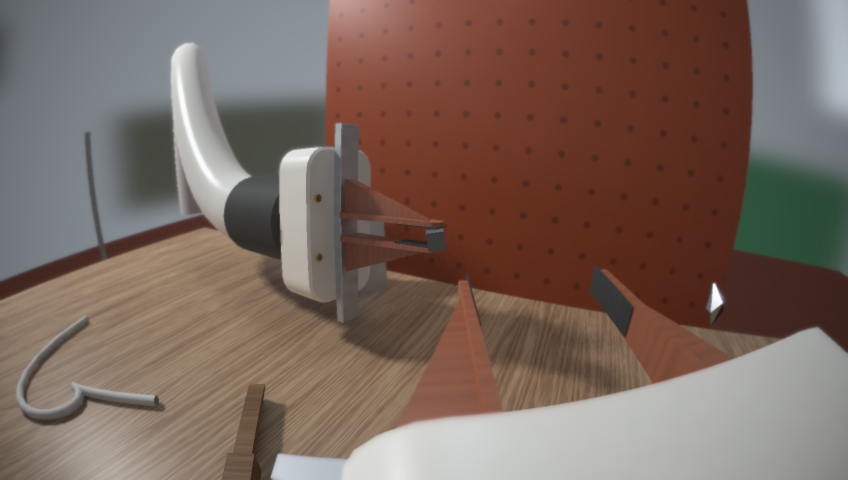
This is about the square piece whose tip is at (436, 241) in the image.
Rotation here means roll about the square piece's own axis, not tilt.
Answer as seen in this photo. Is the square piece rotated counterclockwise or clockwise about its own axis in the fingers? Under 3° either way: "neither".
counterclockwise
